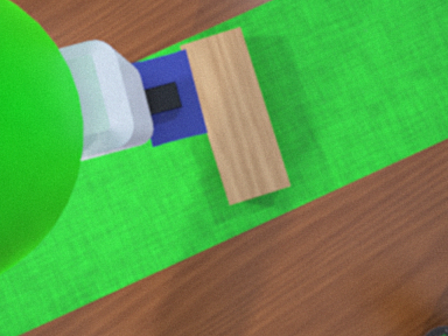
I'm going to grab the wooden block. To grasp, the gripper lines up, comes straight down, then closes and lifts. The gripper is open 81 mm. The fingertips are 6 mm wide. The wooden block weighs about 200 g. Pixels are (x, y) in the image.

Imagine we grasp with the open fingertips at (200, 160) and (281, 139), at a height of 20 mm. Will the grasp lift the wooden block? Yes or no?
Yes
